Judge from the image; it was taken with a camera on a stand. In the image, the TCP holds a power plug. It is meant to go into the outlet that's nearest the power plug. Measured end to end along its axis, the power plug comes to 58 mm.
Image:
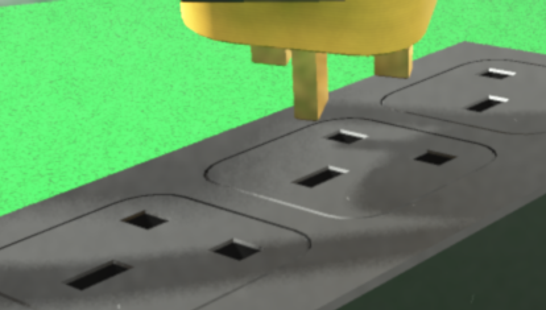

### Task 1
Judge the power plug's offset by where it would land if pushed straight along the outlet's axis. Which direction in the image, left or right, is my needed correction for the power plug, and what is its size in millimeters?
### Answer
Right, 3.5 mm
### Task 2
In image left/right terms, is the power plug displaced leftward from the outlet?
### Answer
Yes
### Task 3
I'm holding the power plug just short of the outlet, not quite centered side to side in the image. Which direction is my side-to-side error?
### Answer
Leftward.
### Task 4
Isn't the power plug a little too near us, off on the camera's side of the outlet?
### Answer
No
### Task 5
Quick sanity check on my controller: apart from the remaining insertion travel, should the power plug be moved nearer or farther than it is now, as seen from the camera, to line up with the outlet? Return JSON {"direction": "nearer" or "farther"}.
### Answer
{"direction": "nearer"}
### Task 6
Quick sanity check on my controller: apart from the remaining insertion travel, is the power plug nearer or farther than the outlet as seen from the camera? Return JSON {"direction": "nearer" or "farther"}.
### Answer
{"direction": "farther"}
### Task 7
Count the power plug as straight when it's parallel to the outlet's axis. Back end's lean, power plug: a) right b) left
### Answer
a
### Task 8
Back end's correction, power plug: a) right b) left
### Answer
b
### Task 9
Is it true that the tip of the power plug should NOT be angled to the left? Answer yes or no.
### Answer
yes
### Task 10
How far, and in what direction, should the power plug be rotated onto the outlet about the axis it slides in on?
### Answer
33 degrees clockwise
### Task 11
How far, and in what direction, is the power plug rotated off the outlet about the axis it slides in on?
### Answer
33 degrees counterclockwise
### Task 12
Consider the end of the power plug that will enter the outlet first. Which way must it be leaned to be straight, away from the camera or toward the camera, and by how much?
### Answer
Toward the camera, 10°
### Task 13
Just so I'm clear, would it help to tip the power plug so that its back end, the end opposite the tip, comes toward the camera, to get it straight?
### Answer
No
